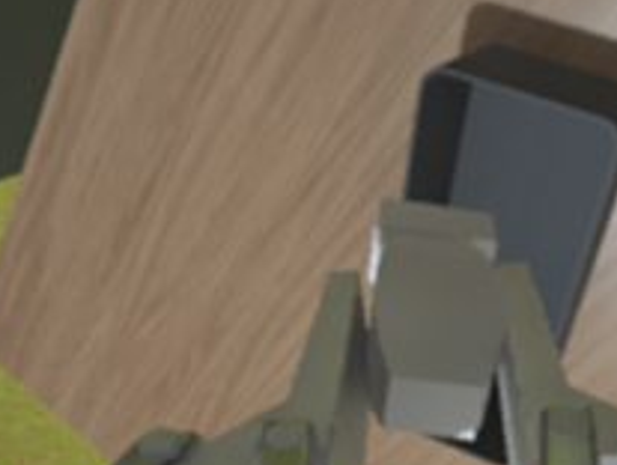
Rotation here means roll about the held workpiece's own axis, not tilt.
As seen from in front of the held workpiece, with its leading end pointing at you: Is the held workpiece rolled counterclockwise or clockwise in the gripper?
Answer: counterclockwise
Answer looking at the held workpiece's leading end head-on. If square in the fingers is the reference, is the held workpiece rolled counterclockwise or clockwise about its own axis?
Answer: counterclockwise
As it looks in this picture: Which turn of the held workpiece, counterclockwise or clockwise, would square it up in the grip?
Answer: counterclockwise
